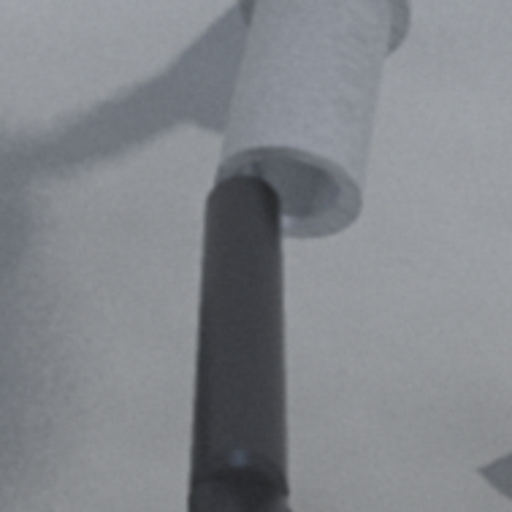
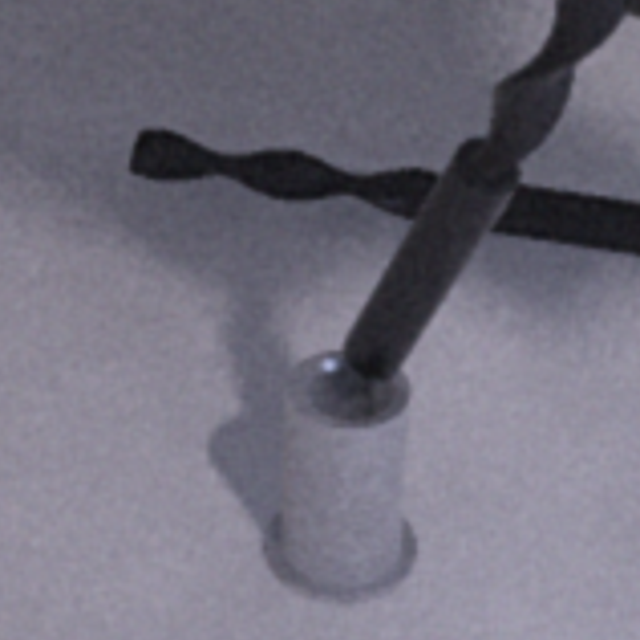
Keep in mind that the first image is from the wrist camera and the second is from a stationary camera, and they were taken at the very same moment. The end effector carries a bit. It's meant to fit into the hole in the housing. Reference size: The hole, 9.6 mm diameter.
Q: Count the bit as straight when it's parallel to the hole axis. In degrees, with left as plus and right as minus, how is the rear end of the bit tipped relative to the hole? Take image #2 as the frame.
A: -16°
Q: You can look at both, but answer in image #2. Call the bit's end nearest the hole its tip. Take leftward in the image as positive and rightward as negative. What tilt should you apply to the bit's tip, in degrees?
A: -16°
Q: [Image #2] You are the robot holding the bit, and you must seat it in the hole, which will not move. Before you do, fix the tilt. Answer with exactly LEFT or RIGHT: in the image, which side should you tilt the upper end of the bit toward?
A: LEFT
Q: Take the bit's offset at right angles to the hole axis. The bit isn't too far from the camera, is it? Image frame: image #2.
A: Yes, it is.
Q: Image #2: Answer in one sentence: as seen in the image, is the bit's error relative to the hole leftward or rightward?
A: Its error is rightward.
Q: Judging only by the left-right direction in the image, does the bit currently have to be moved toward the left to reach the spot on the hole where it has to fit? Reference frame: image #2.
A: Yes
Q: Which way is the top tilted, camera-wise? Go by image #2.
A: Toward the camera.
